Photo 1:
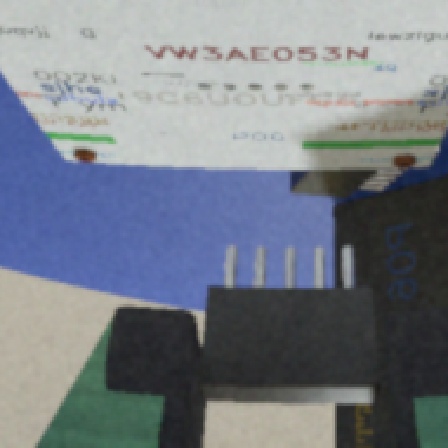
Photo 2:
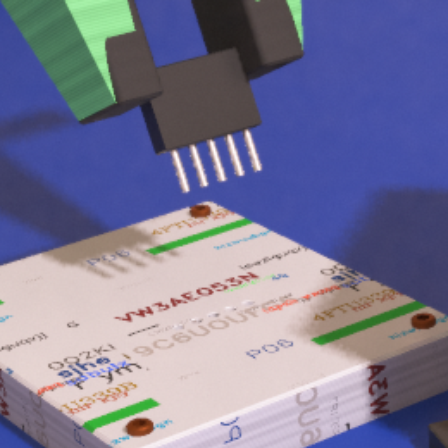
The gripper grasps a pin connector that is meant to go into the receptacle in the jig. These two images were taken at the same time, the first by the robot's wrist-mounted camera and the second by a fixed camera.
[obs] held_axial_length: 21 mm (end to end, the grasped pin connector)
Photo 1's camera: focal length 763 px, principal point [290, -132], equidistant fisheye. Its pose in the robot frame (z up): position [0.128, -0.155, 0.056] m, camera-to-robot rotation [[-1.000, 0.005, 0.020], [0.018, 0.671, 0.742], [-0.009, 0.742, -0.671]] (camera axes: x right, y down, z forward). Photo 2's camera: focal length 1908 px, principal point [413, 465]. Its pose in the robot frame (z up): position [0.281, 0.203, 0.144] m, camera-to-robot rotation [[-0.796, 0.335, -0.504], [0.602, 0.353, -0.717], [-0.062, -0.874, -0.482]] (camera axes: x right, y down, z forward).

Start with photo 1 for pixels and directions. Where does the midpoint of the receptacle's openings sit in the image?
[254, 87]
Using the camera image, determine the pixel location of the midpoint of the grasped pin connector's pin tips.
[290, 250]
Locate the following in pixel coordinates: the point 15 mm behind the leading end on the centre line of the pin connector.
[289, 353]
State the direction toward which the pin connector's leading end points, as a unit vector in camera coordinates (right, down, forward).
[0.01, -0.40, 0.91]
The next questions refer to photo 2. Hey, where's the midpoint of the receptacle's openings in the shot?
[213, 314]
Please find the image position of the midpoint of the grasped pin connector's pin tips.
[222, 180]
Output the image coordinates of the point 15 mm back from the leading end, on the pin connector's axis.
[194, 93]
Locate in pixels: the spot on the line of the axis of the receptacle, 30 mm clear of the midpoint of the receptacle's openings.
[193, 148]
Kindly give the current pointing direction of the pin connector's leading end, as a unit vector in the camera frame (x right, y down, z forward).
[0.29, 0.94, 0.14]
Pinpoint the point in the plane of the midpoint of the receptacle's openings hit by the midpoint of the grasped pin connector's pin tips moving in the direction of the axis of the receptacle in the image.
[237, 305]
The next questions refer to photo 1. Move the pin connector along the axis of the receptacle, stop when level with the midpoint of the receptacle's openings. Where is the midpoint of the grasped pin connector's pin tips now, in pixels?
[291, 86]
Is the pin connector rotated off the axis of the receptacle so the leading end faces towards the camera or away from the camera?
Away
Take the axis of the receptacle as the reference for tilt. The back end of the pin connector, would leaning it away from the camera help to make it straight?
Yes
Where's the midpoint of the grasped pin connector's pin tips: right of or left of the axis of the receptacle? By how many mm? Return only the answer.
5.0 mm right
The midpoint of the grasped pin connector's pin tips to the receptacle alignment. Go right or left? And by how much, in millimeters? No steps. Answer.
5.0 mm left
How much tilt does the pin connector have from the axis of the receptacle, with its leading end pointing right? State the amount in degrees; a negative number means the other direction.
0.5
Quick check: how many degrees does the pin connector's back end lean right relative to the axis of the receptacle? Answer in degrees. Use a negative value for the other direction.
-0.5
